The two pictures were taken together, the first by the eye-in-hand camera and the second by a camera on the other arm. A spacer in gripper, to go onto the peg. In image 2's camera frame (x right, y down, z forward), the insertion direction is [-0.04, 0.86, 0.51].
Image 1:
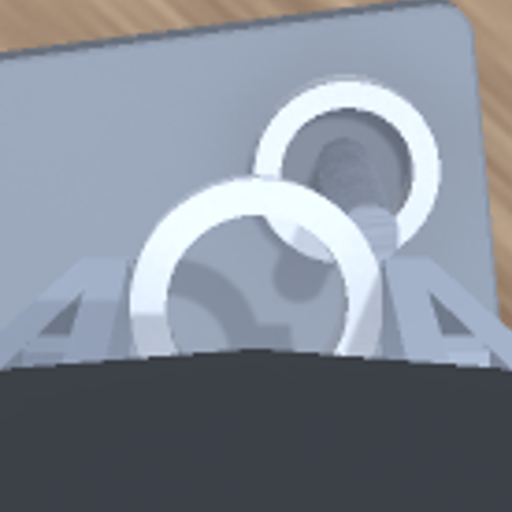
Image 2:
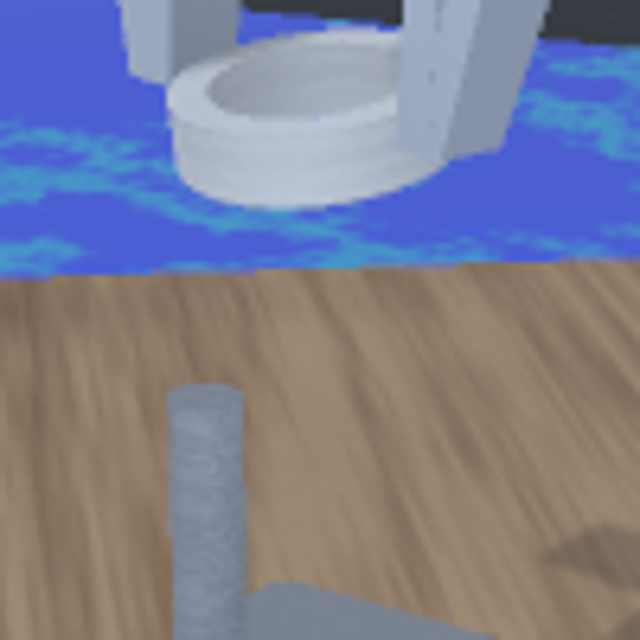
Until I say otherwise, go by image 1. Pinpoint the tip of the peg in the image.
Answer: (368, 235)

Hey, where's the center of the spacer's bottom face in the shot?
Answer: (252, 297)

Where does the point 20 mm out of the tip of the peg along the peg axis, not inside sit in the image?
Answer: (386, 289)

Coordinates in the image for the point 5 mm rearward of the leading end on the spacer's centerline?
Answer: (256, 304)

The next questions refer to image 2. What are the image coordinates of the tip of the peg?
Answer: (205, 396)

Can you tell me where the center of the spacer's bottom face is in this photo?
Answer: (319, 152)

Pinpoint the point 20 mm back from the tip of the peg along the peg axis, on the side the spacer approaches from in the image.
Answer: (201, 161)

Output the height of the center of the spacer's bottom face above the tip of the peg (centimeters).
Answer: 2.32

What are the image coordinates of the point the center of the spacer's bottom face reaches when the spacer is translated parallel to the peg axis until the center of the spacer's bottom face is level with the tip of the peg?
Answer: (317, 434)

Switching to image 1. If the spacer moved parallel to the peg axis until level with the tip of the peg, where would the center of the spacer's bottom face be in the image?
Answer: (248, 234)

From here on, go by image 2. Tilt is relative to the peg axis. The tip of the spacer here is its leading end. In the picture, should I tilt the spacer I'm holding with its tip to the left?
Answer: Yes

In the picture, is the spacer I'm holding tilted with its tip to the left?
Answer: No

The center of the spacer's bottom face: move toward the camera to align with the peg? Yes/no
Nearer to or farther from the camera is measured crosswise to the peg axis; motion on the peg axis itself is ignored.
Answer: No

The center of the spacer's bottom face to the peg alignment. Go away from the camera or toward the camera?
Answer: Away

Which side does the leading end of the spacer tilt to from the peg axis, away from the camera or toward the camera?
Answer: Away

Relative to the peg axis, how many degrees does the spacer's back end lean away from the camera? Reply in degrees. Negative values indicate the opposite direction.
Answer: -5

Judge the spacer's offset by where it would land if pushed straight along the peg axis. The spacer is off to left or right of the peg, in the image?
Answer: Right
